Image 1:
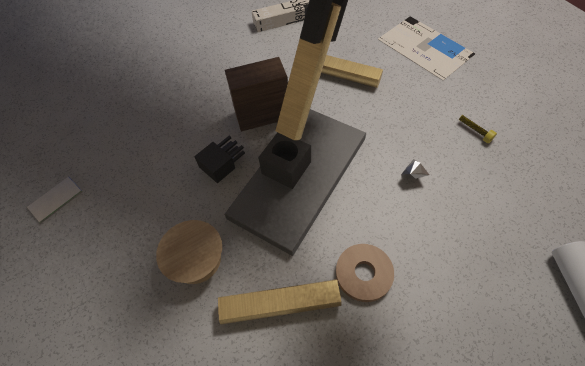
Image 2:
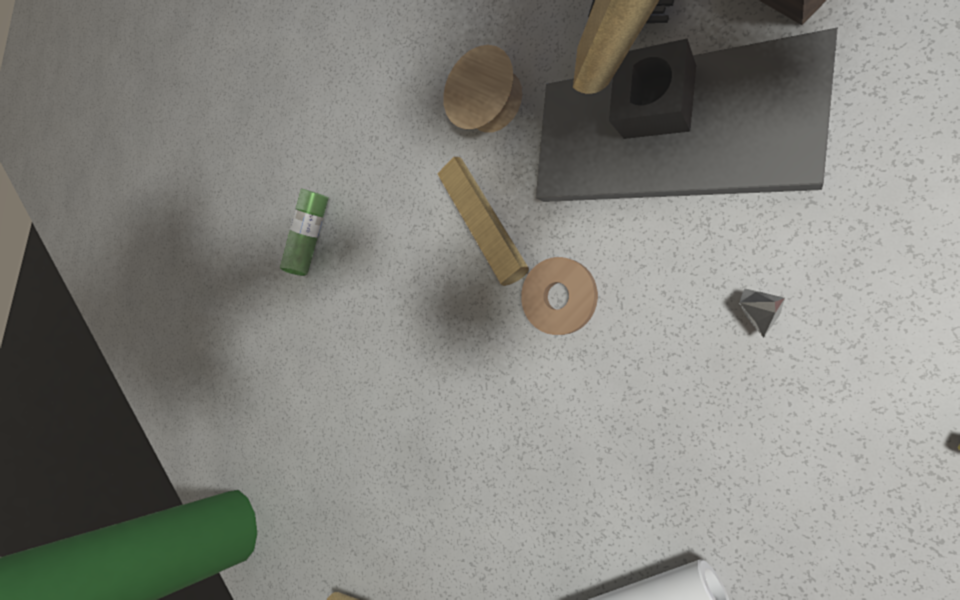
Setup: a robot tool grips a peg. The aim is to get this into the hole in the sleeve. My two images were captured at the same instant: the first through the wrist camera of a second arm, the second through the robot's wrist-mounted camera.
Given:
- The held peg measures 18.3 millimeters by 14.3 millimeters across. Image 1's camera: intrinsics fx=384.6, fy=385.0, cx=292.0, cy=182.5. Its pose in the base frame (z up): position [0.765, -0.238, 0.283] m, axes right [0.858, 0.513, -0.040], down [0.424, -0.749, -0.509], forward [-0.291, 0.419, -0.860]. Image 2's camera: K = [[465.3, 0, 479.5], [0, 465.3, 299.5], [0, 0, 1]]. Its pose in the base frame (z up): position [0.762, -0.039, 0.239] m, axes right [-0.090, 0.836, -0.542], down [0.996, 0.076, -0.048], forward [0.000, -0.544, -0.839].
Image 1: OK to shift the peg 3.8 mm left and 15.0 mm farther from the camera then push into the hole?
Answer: No. Tilt the peg's rear end 19 deg left and 27 deg closer to the camera, pivoting on its tip. Then make that move, and guide it straight in.
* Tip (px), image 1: (288, 133)
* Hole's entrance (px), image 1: (284, 151)
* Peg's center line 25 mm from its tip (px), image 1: (298, 99)
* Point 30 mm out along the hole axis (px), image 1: (282, 127)
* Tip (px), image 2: (589, 68)
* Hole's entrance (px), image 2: (646, 81)
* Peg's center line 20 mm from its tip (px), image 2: (603, 39)
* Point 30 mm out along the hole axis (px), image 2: (627, 46)
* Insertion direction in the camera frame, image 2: [0.54, 0.05, 0.84]
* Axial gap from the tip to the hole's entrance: 41.0 mm
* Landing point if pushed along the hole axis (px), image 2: (620, 111)
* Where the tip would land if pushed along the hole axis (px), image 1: (291, 166)
